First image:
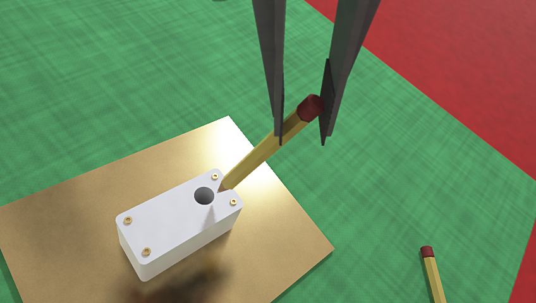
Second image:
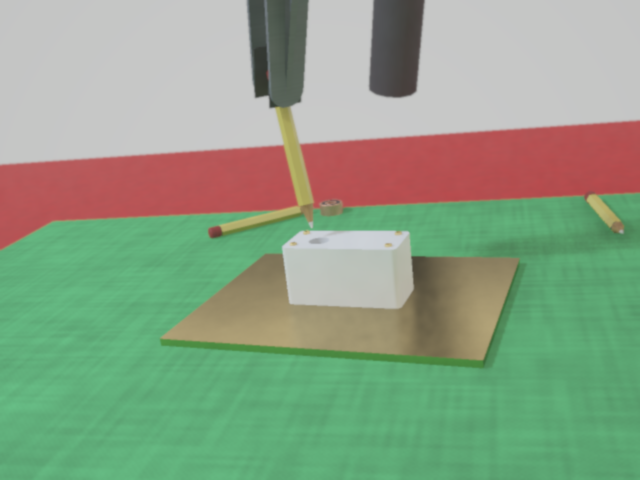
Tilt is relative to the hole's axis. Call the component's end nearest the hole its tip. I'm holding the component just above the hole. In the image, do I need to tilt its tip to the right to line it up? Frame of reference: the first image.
Yes
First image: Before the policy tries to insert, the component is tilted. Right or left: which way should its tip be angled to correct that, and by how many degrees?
Right, 16 degrees
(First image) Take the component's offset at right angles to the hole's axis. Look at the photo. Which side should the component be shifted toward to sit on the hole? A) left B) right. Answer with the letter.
A
